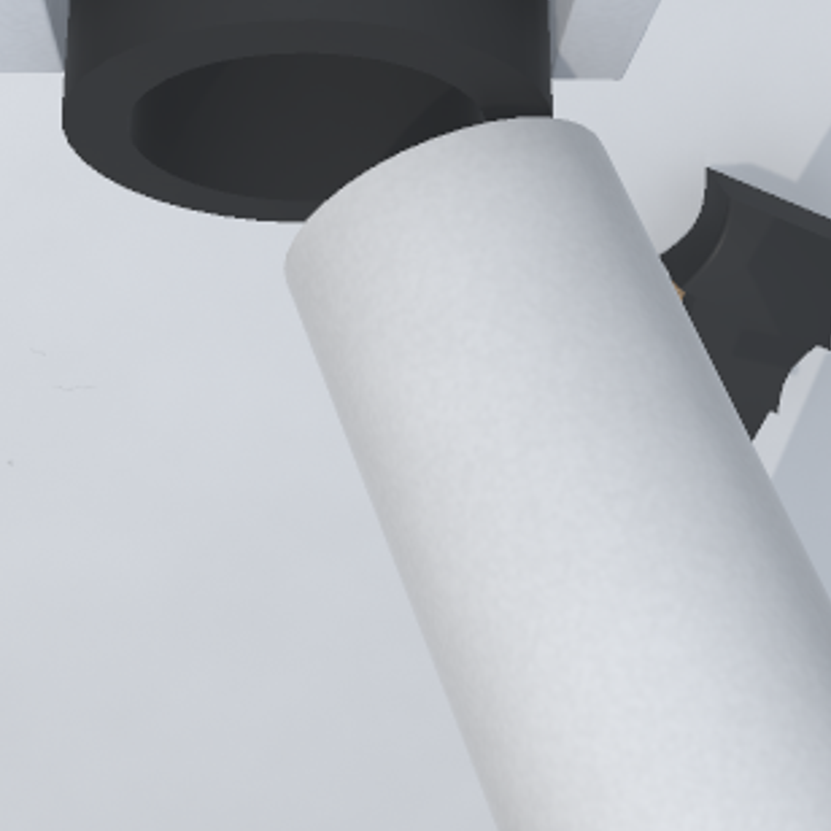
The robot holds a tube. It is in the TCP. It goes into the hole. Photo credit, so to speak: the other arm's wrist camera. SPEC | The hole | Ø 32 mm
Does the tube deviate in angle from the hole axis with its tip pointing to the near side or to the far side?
far side
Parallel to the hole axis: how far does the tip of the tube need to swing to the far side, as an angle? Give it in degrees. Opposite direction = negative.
-7
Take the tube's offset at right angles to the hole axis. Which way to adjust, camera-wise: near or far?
Near.
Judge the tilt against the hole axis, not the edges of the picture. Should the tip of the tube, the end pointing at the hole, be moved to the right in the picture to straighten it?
Yes
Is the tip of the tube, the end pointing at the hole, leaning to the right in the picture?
No
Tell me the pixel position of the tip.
(446, 220)
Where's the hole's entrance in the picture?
(306, 133)
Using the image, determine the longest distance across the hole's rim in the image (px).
358 px
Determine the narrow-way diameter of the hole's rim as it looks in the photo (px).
147 px
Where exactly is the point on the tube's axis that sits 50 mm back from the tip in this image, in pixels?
(679, 747)
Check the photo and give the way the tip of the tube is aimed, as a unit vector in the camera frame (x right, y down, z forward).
[-0.32, -0.83, 0.46]
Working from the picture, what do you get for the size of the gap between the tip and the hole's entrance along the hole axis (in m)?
0.0058 m
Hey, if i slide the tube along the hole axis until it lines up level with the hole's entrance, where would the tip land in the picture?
(445, 161)
